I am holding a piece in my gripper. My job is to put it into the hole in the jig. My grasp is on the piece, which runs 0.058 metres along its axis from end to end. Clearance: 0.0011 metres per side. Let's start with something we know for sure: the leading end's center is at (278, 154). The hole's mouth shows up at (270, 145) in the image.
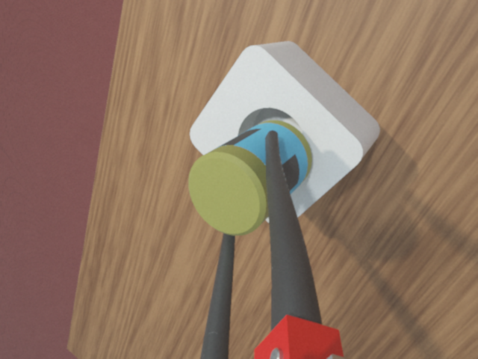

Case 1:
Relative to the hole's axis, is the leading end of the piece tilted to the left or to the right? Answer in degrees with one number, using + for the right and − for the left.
1

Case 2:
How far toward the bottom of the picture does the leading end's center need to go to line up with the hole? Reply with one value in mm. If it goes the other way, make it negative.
-4.1

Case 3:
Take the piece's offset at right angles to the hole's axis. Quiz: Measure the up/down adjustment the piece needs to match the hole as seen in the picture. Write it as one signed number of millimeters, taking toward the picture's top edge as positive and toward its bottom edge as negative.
+4.1 mm

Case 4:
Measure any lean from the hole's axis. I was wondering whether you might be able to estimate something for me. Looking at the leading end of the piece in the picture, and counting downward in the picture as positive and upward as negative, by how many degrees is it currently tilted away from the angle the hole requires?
-2°
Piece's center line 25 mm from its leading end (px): (257, 170)
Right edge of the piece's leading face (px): (309, 159)
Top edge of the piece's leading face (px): (279, 123)
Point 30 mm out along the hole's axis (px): (245, 161)
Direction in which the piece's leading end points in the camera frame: [0.50, -0.37, 0.79]
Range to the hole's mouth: 21.6 cm
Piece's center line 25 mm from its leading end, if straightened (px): (258, 168)
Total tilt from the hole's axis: 2°
